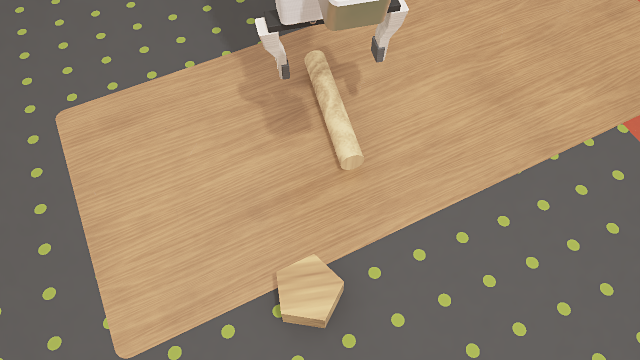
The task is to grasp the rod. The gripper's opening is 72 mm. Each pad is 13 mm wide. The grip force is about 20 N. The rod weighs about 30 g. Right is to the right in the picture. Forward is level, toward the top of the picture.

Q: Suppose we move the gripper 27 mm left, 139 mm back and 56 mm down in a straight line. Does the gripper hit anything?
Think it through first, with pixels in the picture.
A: Path of the gripper's tip: (331, 64) to (297, 248)
Height above the table: 79 mm to 23 mm
Nothing is in the way.
Answer: No
